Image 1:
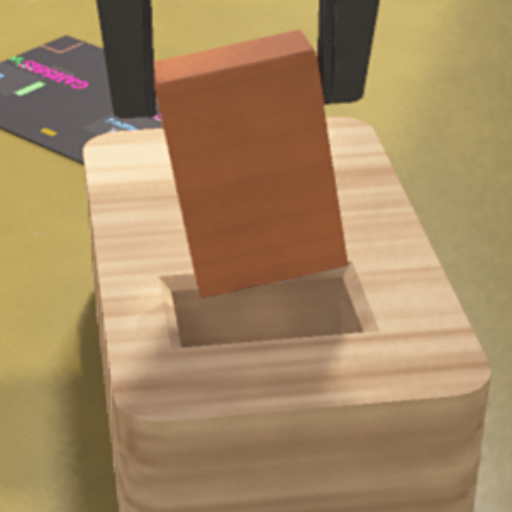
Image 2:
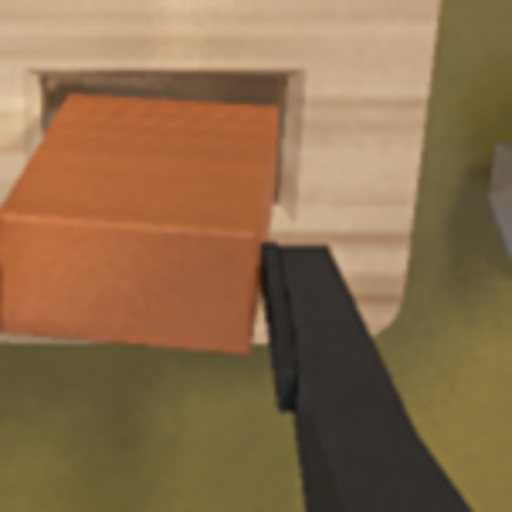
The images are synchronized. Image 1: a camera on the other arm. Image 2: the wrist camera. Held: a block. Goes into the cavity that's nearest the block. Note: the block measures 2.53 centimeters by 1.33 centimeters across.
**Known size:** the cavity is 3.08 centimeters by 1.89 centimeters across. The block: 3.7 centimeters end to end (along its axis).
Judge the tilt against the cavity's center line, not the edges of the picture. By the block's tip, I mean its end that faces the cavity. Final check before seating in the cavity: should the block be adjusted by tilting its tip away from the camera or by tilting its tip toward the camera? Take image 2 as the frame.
It should be adjusted by tilting its tip 8.5° toward the camera.

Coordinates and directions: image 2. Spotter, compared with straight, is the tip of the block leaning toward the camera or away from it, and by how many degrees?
Away from the camera, 8.5°

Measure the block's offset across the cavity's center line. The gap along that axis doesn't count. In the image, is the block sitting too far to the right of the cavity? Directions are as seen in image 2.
Yes

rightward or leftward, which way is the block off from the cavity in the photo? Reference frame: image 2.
rightward

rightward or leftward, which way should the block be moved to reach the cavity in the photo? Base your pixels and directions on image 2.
leftward

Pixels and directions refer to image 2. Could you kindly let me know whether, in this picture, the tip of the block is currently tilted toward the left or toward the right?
The tip is tilted toward the right.

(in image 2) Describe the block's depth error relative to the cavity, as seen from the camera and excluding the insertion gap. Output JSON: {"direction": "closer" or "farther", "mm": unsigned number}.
{"direction": "closer", "mm": 2.7}

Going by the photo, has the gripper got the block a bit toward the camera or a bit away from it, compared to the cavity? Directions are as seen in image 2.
A bit toward the camera, 2.7 mm.

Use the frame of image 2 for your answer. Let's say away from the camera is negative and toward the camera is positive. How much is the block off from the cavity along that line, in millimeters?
+2.7 mm
